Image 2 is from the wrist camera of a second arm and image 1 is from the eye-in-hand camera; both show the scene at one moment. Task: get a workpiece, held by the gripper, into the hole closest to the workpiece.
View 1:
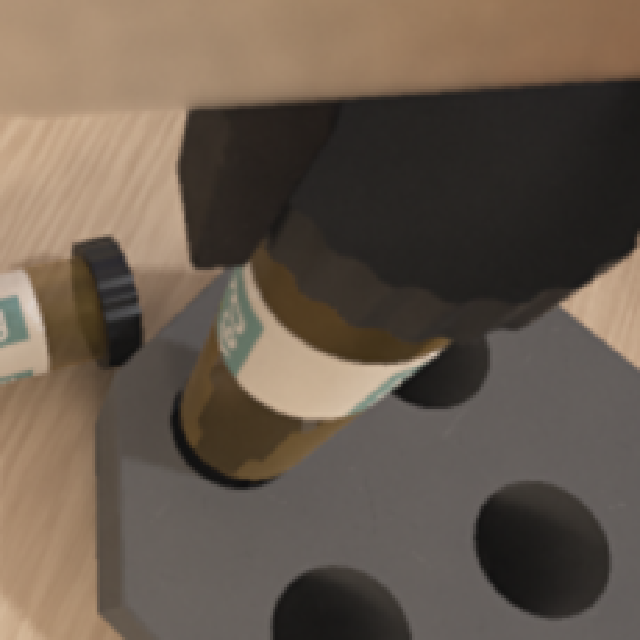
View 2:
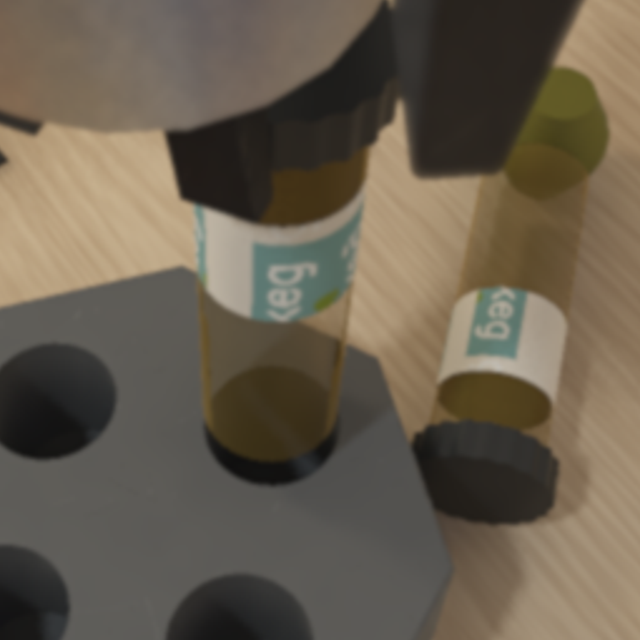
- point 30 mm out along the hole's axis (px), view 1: (283, 380)
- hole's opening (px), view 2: (271, 424)
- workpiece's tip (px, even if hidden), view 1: (247, 414)
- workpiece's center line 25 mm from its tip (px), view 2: (273, 333)
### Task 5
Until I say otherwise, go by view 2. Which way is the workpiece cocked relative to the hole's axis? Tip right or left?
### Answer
left
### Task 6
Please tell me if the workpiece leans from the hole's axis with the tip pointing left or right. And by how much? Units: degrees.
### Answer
left, 2.5 degrees
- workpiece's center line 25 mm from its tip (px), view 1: (276, 376)
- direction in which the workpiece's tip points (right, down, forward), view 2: [-0.01, 0.55, 0.83]
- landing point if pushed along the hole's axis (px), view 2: (270, 424)
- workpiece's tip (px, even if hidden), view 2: (270, 405)
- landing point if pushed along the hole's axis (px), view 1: (236, 425)
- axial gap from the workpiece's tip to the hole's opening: 8.3 mm
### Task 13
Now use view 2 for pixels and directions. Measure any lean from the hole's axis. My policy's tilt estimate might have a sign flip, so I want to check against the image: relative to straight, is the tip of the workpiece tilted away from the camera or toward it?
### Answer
The tip is tilted toward the camera.
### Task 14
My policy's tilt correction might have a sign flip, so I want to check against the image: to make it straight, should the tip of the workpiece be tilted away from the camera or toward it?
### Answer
The tip should be tilted away from the camera.
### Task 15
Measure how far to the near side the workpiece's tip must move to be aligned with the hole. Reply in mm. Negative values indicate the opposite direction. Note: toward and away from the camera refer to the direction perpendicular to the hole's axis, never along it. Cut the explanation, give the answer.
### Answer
0.0
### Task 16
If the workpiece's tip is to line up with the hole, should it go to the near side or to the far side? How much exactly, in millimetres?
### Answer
0.0 mm
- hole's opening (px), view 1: (236, 424)
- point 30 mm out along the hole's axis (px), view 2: (269, 351)
